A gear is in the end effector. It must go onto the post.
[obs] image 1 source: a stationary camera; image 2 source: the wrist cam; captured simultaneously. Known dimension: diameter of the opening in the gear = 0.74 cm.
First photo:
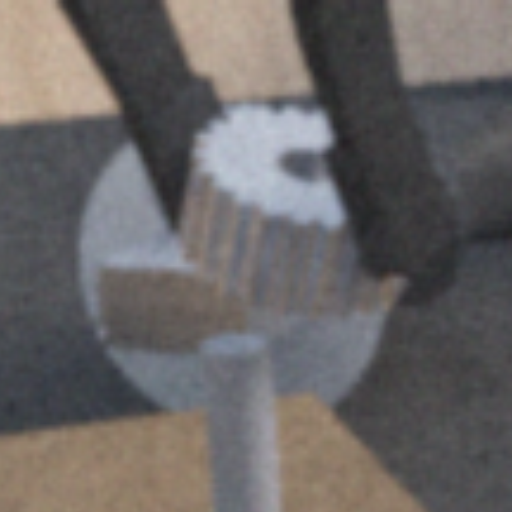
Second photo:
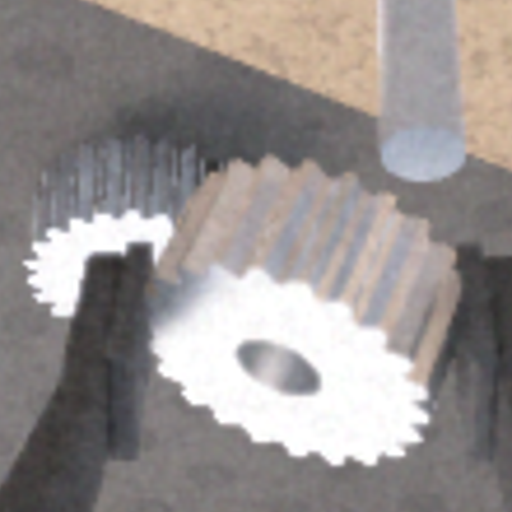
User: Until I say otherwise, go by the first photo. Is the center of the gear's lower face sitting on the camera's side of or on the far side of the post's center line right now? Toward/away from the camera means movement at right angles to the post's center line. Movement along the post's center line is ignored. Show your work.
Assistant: The first photo: leading end at (292, 259), post at (234, 343)
The second photo: leading end at (327, 260), post at (423, 154)
Let g be the gap along the axis, d the offset away from the first photo's camera, and s the offset to the right in the first photo
s ≈ 6.5 mm
In the first photo it looks 7.9 mm out along the axis: 0.97 g + 0.26 d = 7.9
In the second photo it looks -8.0 mm across the axis (right is positive): 0.67 d - 0.74 s = -8.0
Solving: g = 9.4 mm, d = -4.8 mm
Final answer: Camera's side

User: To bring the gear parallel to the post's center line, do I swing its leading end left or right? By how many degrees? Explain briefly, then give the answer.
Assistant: Leading end at (292, 259)
10 mm back along its center line: (310, 170)
If it were straight, that would be at (285, 160)
The difference has a component of 23.8 px right
At about 9.99 px/mm, that's 23.8 / 9.99 = 2.4 mm
Its rear end leans asin(2.4 / 10) = 14° that way, so its leading end points left
Final answer: Right, 14°

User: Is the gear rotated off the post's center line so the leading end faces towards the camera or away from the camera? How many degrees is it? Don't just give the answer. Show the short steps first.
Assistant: If it were straight, the gear would be seen about 76° from end-on
It's seen about 61° from end-on
Its rear end leans 76 - 61 = 15° towards the camera, so its leading end points away from the camera
Final answer: Away, 15°
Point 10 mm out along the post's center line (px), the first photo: (227, 247)
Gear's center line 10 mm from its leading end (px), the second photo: (280, 363)
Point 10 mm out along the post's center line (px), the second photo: (428, 255)
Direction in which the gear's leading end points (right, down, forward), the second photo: [0.35, -0.65, 0.68]
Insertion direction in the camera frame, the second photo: [0.00, -0.70, 0.72]
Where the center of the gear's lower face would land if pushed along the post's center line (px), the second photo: (327, 165)
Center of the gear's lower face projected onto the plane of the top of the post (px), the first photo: (298, 350)
